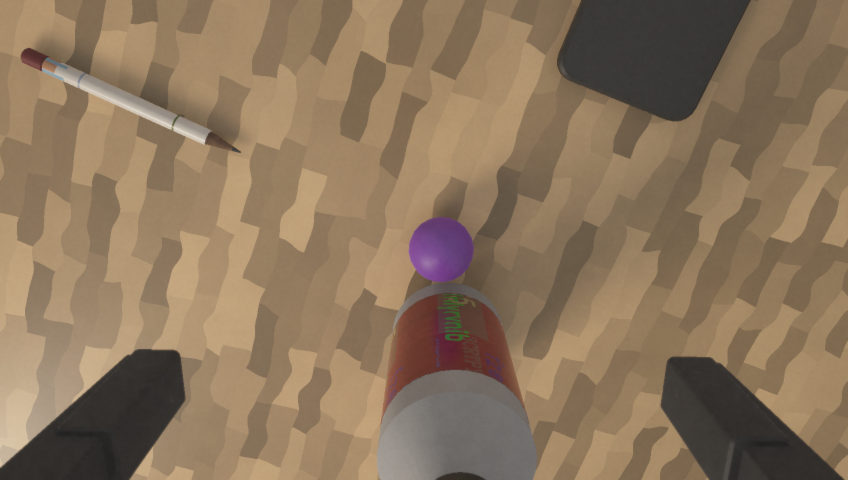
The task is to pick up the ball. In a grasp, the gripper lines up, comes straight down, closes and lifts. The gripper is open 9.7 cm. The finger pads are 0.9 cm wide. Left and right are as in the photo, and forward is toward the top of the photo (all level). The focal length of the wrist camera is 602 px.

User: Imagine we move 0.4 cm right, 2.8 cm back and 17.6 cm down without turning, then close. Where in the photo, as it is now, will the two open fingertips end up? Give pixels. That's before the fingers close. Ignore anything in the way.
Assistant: (335, 246) and (531, 248)

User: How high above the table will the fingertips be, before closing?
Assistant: 1.9 cm

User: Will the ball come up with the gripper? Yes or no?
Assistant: Yes

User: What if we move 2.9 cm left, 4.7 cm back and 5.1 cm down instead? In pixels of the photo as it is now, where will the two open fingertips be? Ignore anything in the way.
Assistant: (173, 428) and (488, 432)

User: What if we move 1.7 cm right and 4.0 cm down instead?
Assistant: (305, 299) and (670, 304)

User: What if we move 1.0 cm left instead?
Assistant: (136, 376) and (614, 382)
